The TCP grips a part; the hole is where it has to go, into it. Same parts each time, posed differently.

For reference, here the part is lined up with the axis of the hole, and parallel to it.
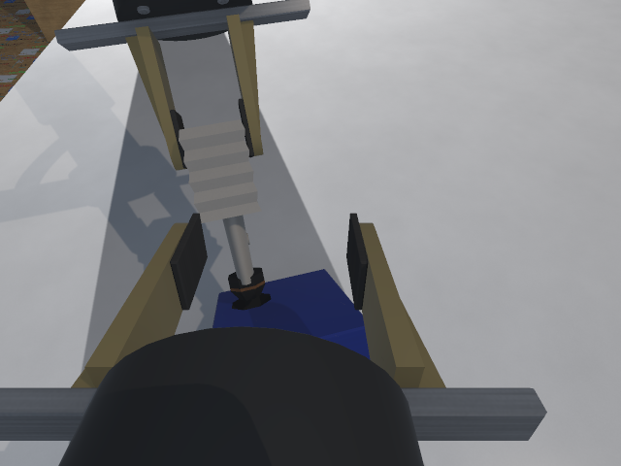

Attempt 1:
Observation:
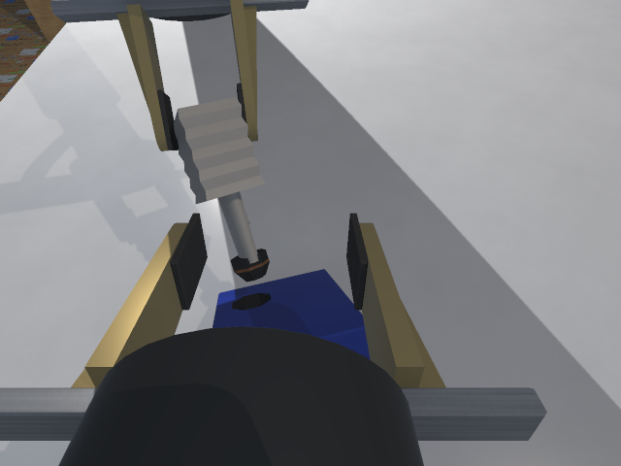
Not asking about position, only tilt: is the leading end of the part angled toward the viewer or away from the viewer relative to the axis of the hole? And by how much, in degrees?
toward, 3.1 degrees
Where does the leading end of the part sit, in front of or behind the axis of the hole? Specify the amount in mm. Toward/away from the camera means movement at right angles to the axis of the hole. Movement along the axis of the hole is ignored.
behind, 0.1 mm
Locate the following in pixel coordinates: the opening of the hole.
(251, 301)
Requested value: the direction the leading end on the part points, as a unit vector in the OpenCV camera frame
[0.28, 0.95, 0.15]
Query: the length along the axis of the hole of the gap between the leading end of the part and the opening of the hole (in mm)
12.5 mm

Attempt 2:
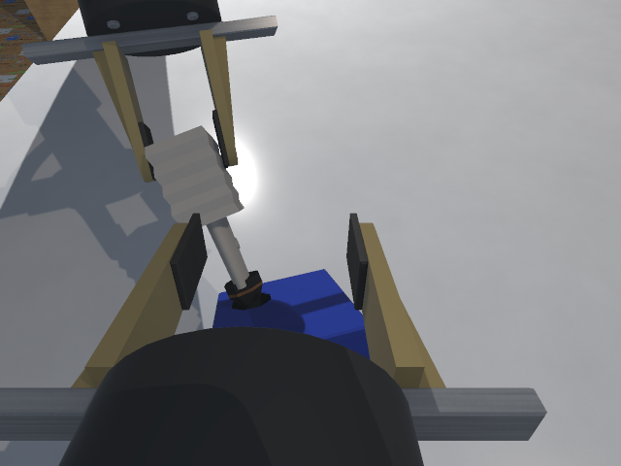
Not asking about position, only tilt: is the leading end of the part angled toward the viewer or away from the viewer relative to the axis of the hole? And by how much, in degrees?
toward, 5.3 degrees
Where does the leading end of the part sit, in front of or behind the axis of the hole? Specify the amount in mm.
in front, 3.1 mm
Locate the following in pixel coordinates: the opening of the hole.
(251, 301)
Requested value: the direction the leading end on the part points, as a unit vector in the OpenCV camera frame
[0.37, 0.92, 0.13]
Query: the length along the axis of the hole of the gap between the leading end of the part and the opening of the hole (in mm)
1.7 mm

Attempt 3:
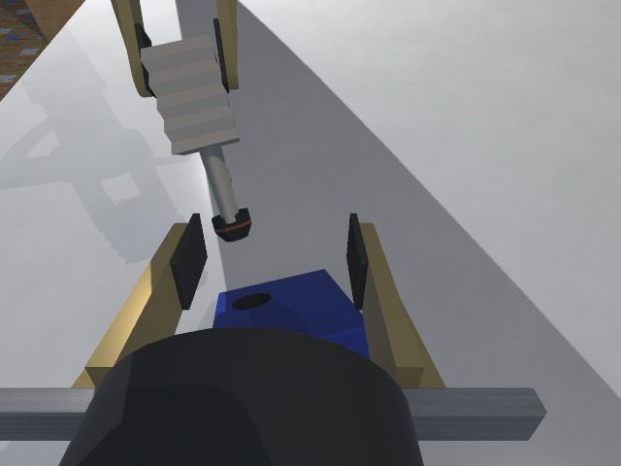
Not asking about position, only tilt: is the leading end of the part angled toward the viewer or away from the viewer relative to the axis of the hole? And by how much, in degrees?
away, 1.5 degrees
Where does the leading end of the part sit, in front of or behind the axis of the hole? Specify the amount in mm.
in front, 6.4 mm
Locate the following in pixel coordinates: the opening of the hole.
(251, 301)
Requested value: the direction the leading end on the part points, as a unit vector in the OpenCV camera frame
[0.24, 0.94, 0.22]
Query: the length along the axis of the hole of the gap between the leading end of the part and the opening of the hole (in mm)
36.9 mm
